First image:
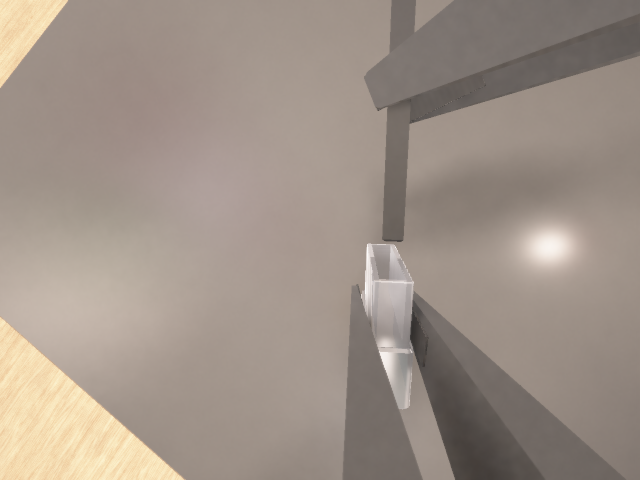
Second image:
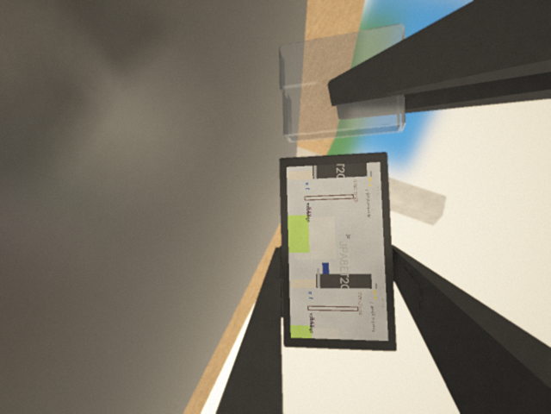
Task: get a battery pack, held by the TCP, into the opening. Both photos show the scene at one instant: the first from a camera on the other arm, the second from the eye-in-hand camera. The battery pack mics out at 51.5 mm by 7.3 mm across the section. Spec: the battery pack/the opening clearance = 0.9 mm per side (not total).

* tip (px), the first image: x=393, y=228
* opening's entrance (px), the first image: x=385, y=259
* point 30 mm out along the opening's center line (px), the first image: x=389, y=185
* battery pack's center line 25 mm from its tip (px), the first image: x=396, y=168
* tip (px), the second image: x=331, y=156
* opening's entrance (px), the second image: x=342, y=133
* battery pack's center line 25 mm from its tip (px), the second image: x=333, y=206
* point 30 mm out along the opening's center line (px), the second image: x=343, y=193
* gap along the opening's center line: 12 mm
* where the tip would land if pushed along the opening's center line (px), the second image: x=330, y=133
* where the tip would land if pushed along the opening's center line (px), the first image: x=391, y=256
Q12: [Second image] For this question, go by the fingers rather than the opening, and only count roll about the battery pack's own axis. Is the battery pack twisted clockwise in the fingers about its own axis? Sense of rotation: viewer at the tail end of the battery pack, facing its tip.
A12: no
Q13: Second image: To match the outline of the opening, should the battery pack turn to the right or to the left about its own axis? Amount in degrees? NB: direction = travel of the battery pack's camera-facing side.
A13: 7° left
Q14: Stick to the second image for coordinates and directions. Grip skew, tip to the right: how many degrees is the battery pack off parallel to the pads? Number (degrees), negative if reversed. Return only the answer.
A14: 0
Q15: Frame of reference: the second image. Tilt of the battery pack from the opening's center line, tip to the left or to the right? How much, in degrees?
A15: 0°
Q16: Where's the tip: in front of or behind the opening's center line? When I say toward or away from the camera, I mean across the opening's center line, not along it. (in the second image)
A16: in front
